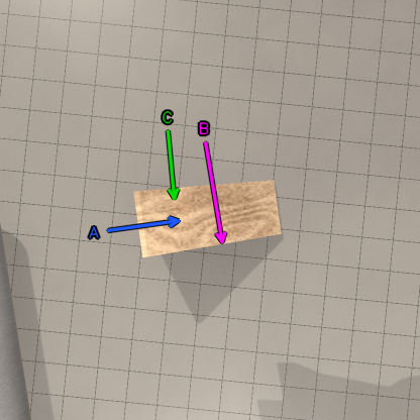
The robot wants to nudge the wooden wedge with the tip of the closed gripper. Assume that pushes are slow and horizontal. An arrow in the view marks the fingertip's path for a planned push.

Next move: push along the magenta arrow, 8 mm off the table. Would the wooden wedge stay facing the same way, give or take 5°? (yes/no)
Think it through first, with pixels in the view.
The push goes from (205, 143) to (222, 241).
In the view, it goes mostly down.
The center of mass is at (196, 217).
The push's line passes right of the center of mass.
Pushing down, right of the center of mass, turns it clockwise.
Answer: no
